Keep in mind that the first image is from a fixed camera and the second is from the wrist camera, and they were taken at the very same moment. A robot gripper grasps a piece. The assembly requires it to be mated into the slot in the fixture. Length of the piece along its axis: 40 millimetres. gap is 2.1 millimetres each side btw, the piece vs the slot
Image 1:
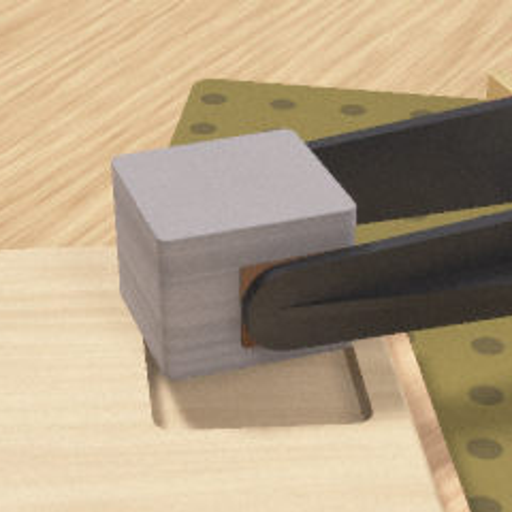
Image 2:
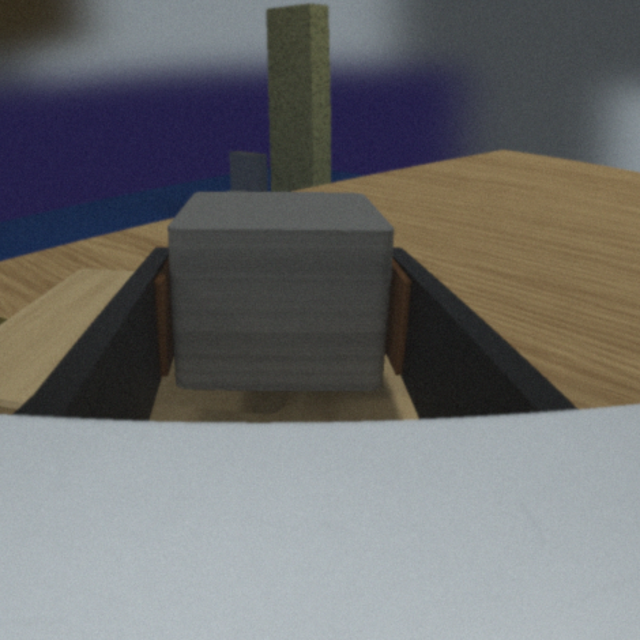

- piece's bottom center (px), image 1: (232, 317)
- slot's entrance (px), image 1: (252, 366)
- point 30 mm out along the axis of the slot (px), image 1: (257, 265)
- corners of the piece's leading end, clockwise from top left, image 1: (117, 289), (291, 259), (356, 347), (167, 383)
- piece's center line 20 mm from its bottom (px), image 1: (231, 251)
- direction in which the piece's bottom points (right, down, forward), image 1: [0.04, 0.80, 0.60]
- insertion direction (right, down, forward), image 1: [-0.01, 0.79, 0.61]
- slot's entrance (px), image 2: (204, 354)
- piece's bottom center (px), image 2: (278, 348)
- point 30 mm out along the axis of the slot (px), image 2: (197, 254)
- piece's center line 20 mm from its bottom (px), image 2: (279, 280)
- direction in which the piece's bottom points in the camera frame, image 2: [0.00, 0.95, 0.31]
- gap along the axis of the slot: 2.2 mm
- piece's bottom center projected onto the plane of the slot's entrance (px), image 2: (278, 355)
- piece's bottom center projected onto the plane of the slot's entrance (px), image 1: (232, 324)
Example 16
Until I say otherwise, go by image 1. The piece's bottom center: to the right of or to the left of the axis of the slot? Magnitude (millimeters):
5.8 mm left
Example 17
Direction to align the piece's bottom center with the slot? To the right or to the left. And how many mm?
5.8 mm right
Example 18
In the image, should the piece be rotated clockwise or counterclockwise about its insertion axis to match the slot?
clockwise
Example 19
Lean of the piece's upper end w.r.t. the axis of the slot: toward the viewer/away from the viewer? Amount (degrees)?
1° away
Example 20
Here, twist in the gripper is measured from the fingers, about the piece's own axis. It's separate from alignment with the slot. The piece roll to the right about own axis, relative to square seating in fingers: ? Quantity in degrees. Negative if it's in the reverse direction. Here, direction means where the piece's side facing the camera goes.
-1
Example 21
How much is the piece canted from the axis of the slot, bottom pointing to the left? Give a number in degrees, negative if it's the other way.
-3
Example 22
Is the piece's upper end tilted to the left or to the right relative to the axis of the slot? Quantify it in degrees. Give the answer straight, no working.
3° left
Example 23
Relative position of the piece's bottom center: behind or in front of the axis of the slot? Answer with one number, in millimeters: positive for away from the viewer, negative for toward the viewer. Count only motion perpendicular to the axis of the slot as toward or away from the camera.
20.5
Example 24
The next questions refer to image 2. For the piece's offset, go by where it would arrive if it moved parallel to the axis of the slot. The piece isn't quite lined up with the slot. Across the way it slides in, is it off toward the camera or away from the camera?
toward
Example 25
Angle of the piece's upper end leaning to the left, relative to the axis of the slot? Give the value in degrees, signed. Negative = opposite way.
-2
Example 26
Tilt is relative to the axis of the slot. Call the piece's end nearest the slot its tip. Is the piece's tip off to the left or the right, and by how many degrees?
The left, 2°
